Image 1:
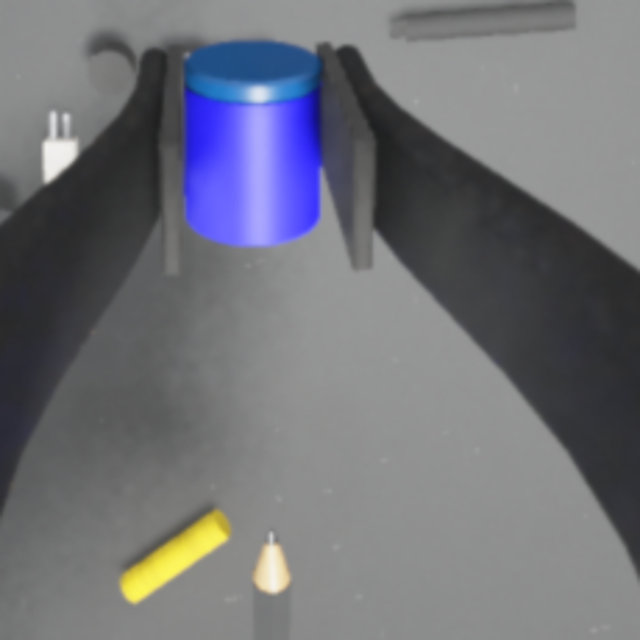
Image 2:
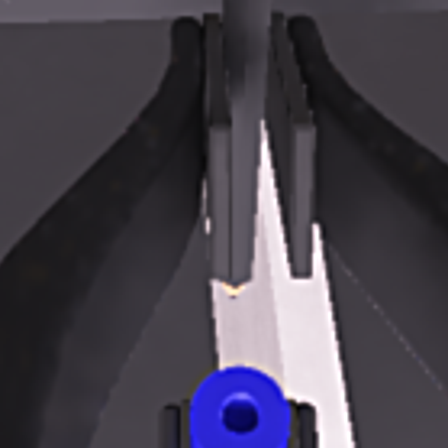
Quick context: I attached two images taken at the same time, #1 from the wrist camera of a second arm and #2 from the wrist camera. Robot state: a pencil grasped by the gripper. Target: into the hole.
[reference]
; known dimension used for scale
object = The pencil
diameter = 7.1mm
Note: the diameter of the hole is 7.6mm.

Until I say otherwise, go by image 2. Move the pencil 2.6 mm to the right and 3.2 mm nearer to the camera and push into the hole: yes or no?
No. That move goes the wrong way. Shift the pencil 2.6 mm to the right and 3.2 mm further from the camera. Then guide it straight in.
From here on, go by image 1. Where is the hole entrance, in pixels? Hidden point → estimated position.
(252, 211)
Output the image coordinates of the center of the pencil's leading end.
(271, 530)
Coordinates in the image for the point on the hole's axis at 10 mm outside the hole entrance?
(253, 268)
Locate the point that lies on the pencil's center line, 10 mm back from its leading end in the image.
(271, 579)
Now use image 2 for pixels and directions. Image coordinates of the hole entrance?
(240, 414)
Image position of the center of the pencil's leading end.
(233, 297)
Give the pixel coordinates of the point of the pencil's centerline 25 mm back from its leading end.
(236, 222)
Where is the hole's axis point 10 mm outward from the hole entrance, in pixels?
(241, 394)
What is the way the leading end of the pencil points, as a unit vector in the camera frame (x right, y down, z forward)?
[-0.02, 0.70, 0.71]
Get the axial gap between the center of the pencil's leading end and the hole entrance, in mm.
57.7
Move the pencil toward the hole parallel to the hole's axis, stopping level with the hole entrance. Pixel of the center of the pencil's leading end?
(227, 428)
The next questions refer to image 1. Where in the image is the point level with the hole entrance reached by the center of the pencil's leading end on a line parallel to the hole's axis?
(272, 220)
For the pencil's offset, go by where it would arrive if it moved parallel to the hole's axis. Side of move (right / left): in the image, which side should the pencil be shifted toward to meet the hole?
Left
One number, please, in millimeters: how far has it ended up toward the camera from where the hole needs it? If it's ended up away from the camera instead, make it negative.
+2.7 mm
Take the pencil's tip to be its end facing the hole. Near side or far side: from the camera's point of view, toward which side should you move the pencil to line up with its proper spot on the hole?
Far side
